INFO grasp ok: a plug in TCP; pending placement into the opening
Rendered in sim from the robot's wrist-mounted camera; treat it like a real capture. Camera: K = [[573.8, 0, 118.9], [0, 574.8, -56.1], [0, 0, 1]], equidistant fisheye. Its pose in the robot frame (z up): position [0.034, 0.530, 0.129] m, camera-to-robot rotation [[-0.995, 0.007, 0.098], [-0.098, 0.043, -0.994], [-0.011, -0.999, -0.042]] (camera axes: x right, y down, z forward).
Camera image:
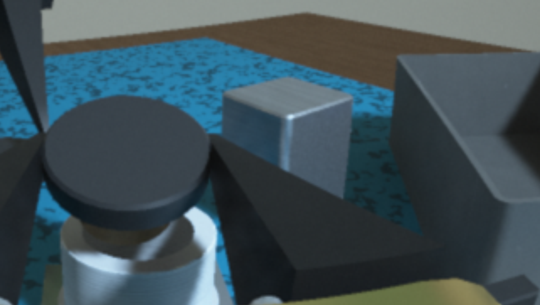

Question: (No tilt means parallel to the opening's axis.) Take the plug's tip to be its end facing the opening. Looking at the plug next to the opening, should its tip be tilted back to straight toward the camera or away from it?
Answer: Its tip should be tilted back toward the camera.
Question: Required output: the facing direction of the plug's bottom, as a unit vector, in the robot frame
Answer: [0.05, -0.34, -0.94]
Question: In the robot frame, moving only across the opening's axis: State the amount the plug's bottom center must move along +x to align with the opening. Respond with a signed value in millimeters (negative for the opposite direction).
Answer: -3.6
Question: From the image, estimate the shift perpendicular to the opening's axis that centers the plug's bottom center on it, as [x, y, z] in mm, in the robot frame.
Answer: [-3.6, -0.3, 0.0]
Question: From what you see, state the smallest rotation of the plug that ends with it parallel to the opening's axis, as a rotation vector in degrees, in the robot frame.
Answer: [20, 3, 0]
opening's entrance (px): (138, 230)
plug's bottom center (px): (125, 208)
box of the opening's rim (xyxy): [82, 204, 194, 260]
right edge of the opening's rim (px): (194, 228)
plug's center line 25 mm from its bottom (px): (127, 146)
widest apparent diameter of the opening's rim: 112 px
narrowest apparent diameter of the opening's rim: 56 px
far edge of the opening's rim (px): (137, 204)
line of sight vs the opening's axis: 59°
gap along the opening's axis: 7.4 mm
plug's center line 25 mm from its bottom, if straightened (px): (124, 129)
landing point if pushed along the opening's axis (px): (125, 230)
